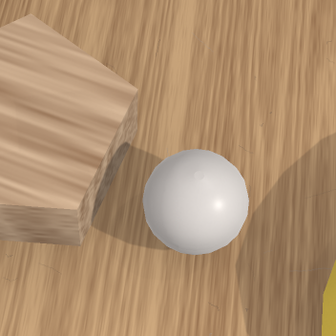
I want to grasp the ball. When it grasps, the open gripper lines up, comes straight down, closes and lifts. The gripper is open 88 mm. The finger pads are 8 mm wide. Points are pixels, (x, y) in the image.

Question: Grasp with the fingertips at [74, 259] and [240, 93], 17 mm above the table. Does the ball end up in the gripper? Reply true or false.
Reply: false
